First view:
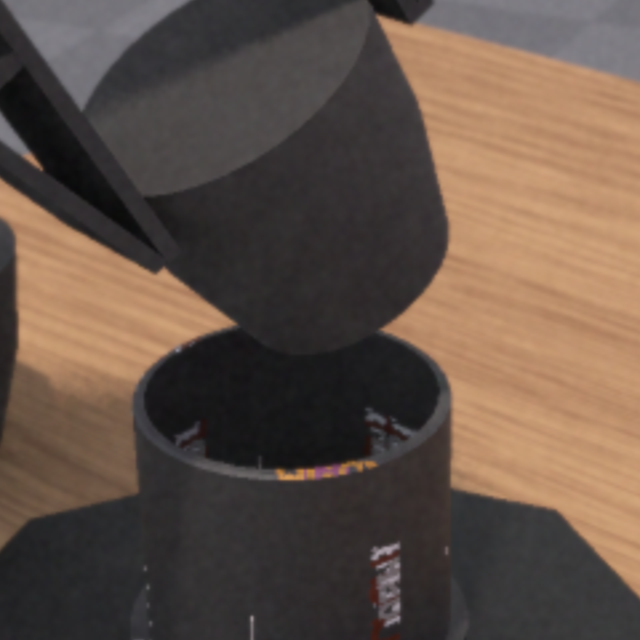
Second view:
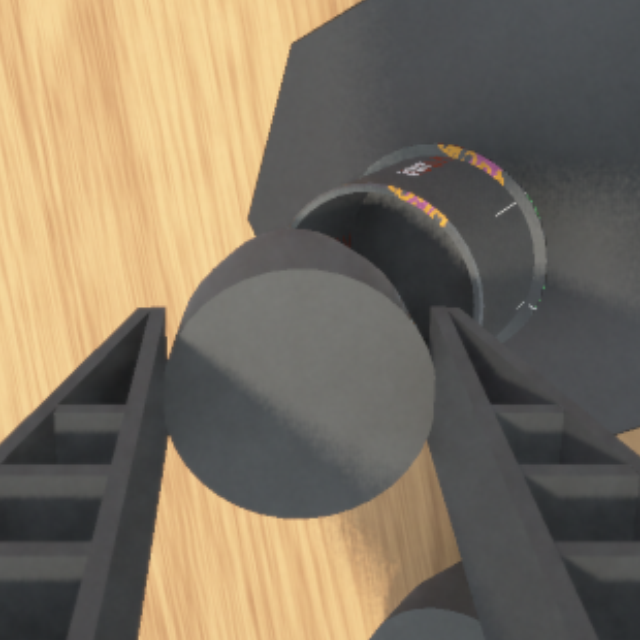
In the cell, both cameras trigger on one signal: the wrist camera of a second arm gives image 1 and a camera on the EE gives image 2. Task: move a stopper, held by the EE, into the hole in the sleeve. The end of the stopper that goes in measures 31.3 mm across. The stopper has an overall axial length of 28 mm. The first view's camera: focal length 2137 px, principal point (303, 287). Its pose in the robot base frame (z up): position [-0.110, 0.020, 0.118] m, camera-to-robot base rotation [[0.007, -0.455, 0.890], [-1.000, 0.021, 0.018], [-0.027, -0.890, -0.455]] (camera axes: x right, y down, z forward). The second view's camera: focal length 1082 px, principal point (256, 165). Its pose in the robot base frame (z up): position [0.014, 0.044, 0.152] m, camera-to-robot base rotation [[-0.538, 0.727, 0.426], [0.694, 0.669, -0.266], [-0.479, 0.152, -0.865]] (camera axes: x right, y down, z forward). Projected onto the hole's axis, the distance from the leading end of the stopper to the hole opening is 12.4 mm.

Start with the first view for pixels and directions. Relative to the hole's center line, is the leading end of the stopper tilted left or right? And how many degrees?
Right, 26°
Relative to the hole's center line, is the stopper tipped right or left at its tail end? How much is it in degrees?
Left, 26°
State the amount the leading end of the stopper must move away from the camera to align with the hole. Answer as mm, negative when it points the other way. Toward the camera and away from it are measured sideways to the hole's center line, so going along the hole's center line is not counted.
-4
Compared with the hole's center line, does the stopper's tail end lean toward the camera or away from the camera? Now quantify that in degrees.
Toward, 14°
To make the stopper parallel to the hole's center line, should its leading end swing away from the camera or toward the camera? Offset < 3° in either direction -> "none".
Toward
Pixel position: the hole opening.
(291, 391)
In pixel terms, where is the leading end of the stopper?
(346, 268)
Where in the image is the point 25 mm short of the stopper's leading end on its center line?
(234, 99)
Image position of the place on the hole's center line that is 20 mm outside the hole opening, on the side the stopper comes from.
(286, 223)
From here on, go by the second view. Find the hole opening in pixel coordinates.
(372, 294)
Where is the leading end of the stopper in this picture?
(291, 307)
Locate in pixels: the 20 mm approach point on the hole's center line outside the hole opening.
(316, 331)
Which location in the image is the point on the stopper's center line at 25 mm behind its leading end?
(298, 385)
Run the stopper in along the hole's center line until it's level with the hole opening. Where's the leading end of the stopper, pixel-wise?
(327, 286)
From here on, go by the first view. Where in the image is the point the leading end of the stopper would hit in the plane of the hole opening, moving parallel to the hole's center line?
(348, 370)
